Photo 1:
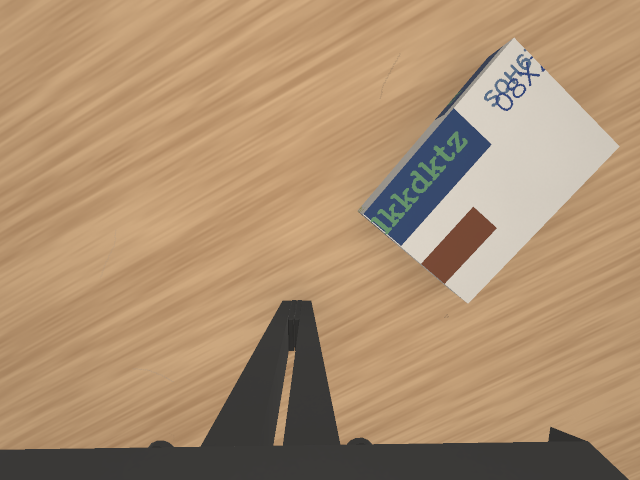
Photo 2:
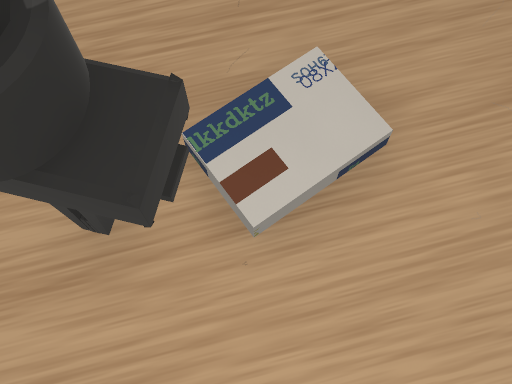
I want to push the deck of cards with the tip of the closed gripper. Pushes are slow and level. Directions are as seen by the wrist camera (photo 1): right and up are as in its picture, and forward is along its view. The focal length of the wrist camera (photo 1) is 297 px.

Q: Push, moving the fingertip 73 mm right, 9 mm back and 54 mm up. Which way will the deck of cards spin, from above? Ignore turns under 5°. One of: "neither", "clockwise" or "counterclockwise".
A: neither

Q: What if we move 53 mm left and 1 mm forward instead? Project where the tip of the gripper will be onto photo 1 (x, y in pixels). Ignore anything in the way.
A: (190, 313)
